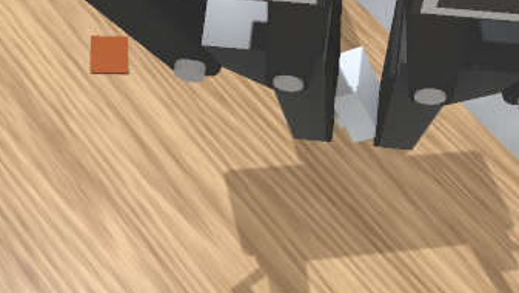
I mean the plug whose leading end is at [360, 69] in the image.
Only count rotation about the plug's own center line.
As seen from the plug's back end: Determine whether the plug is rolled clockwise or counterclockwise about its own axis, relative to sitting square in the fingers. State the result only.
Counterclockwise
